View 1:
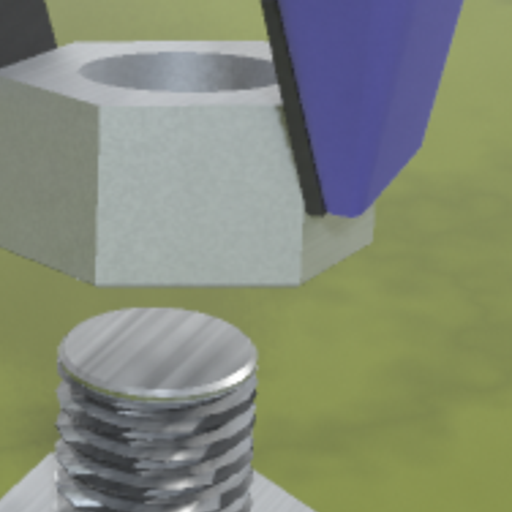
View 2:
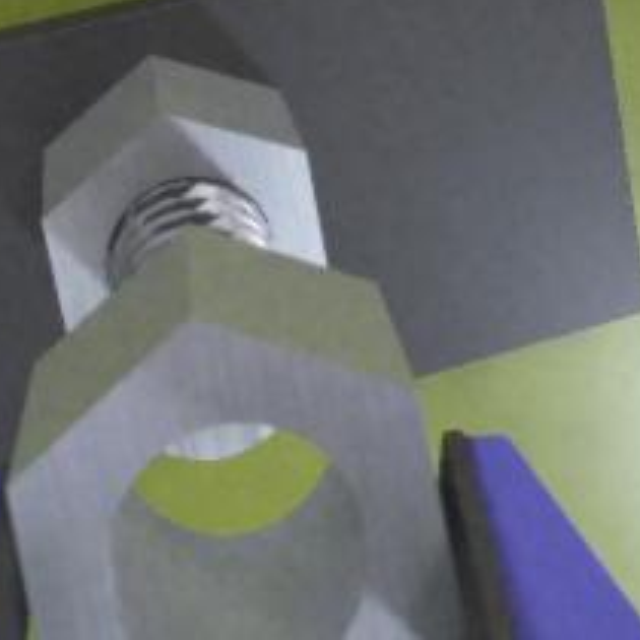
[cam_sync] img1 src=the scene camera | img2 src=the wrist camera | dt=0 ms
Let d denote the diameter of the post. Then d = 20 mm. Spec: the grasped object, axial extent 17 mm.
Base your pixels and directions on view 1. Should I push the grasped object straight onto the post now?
Not yet. Tilt the grasped object's back end 10° toward the viewer, pivoting on its leading end. Shift the grasped object 1.7 mm to the left and 2.7 mm toward the viewer. Then slide it straight on.
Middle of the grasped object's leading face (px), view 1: [178, 244]
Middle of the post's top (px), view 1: [157, 347]
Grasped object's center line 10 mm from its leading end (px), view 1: [182, 143]
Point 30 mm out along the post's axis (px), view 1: [167, 58]
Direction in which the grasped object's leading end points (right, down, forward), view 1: [0.02, 0.96, 0.29]
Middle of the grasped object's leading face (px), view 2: [227, 421]
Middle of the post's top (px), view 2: [213, 377]
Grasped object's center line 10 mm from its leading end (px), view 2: [233, 496]
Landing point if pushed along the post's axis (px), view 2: [212, 348]
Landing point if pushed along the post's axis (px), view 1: [175, 335]

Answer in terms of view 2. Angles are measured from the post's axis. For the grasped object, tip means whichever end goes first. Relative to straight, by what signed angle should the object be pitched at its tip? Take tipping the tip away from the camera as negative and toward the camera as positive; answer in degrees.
+9°

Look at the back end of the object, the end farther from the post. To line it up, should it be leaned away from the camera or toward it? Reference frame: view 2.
Away
